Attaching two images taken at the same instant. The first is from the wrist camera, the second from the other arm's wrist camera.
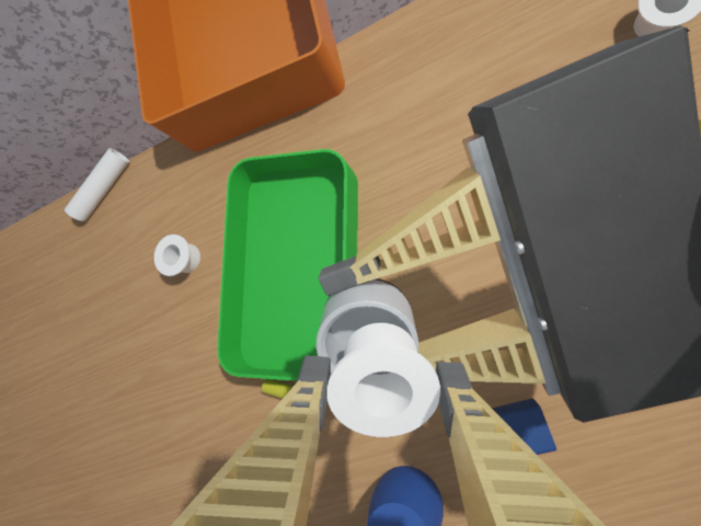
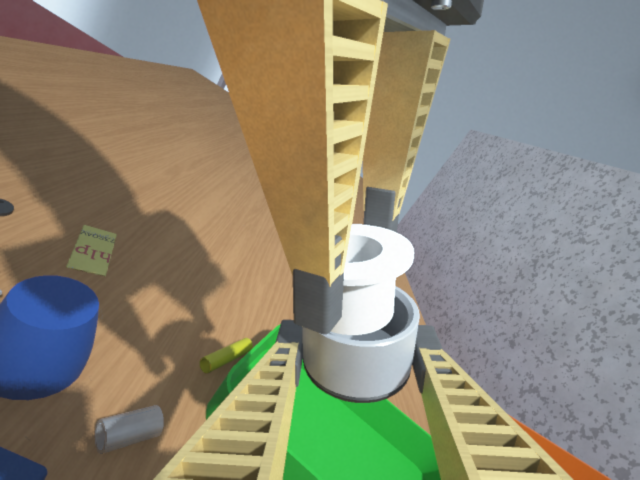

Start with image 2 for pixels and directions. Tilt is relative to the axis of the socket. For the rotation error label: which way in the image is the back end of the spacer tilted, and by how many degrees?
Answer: Left, 3°

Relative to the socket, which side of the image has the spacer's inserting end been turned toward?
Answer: Right

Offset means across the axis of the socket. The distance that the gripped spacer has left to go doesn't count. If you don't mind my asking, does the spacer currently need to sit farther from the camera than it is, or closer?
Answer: farther

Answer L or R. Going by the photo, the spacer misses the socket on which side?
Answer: L

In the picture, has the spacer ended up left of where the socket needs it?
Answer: Yes

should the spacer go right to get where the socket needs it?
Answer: yes
